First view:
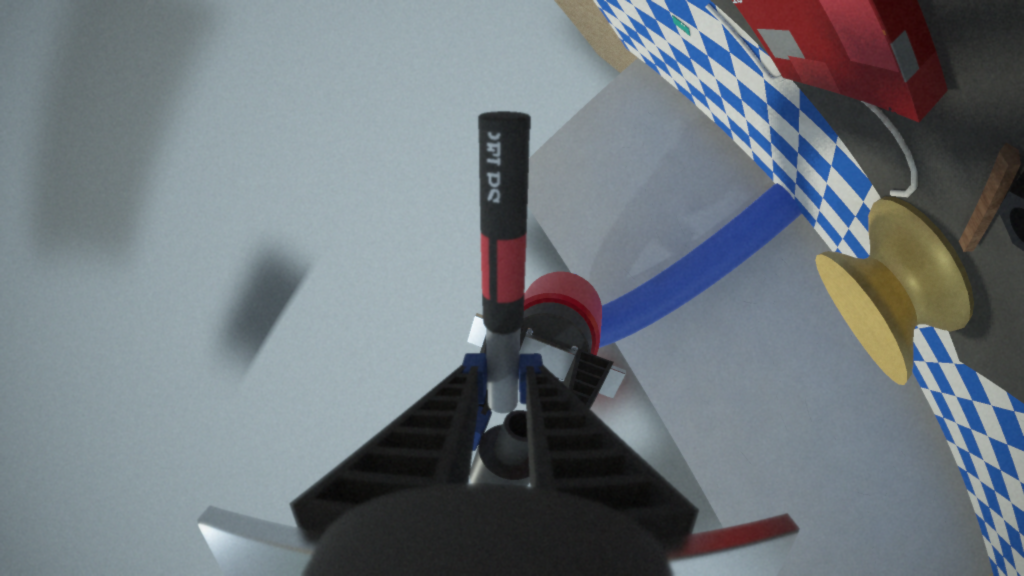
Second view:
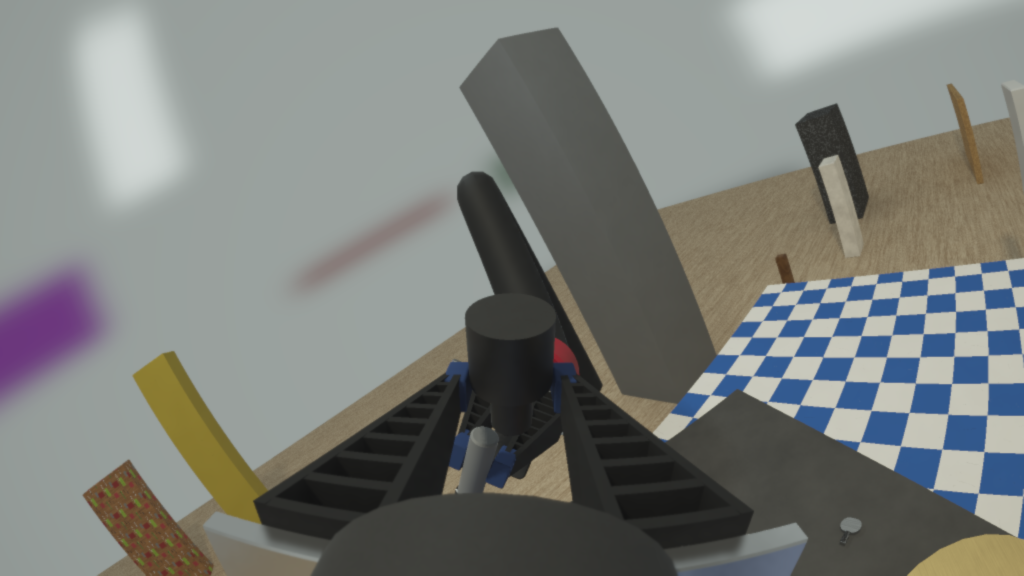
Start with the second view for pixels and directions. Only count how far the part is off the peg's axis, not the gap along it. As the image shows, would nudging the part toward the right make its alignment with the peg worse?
Yes
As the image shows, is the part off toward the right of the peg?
Yes
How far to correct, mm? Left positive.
9 mm
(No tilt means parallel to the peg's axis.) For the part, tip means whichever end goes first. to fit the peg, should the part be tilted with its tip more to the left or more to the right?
left
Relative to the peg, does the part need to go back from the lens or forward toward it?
Forward toward the lens, 2 mm.
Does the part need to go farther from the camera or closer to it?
Closer to the camera, by 2 mm.
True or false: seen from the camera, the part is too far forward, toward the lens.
False
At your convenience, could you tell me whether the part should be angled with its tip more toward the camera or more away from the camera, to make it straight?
Toward
